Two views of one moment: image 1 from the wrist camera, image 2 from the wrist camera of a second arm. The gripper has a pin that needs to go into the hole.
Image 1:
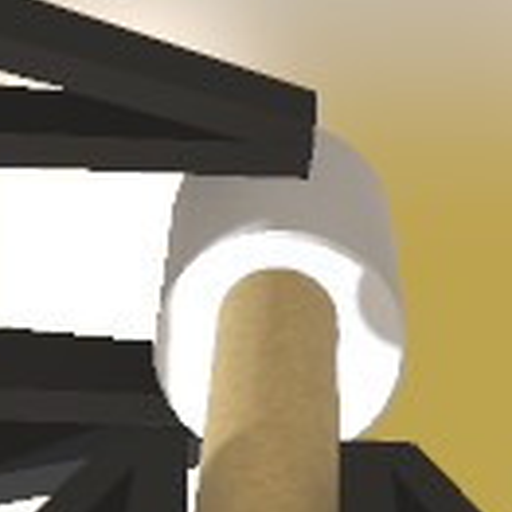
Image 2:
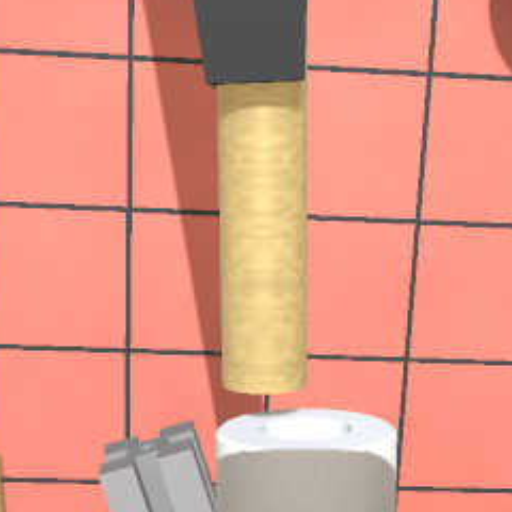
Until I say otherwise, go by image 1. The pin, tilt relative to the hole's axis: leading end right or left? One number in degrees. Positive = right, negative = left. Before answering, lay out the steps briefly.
Leading end at (277, 323)
20 mm back along its center line: (270, 461)
If it were straight, that would be at (276, 462)
The difference has a component of 6.3 px left
At about 18.01 px/mm, that's 6.3 / 18.01 = 0.3 mm
Its rear end leans asin(0.3 / 20) = 1° that way, so its leading end points right
Answer: 1
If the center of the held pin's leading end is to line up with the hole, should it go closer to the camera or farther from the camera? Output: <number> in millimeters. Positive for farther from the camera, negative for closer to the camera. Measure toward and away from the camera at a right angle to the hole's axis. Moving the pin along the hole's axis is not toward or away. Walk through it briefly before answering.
Image 1: leading end at (277, 323), hole at (279, 351)
Image 2: leading end at (264, 384), hole at (306, 428)
Let g be the gap along the axis, d the offset away from image 1's camera, and s the offset to the right in image 1
s ≈ -0.2 mm
In image 1 it looks -1.8 mm out along the axis: 0.4 g + 0.92 d = -1.8
In image 2 it looks 4.0 mm out along the axis: 0.97 g + 0.01 d + 0.24 s = 4.0
Solving: g = 4.2 mm, d = -3.8 mm
Answer: 3.8
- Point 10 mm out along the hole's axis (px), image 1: (279, 415)
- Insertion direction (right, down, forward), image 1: [0.01, -0.35, 0.94]
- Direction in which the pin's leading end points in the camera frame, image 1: [0.03, -0.35, 0.94]
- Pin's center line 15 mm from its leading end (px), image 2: (263, 218)
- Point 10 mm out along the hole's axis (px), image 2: (306, 321)
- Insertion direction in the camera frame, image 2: [0.00, 0.97, 0.24]
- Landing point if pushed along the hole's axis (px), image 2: (265, 429)
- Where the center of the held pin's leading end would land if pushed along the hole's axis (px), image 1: (277, 298)
